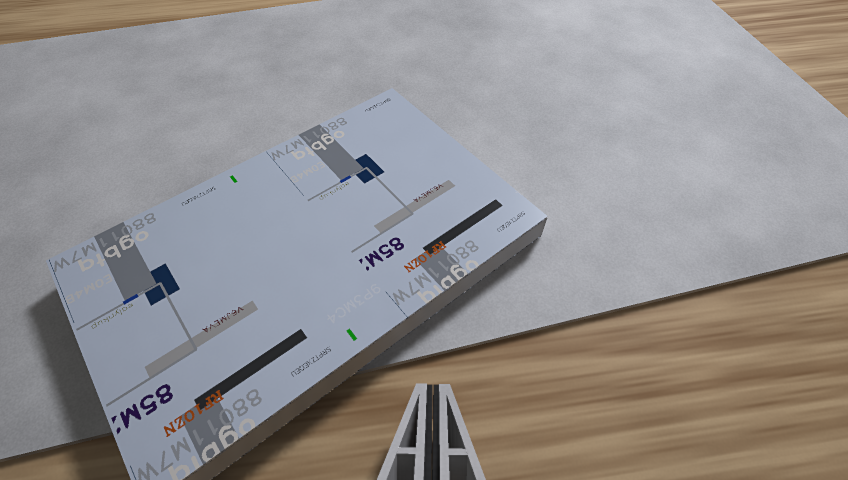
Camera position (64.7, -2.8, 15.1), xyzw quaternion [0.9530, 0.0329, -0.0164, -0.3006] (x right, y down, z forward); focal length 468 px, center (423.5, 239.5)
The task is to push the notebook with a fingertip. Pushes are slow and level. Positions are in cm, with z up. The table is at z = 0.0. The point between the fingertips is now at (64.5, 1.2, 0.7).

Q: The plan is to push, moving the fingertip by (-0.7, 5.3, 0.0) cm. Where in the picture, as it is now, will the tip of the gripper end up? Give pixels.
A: (423, 258)

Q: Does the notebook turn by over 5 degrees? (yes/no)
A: yes

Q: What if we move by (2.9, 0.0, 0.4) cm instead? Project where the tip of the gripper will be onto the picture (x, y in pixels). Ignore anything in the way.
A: (532, 410)

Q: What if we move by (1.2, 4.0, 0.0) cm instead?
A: (474, 292)
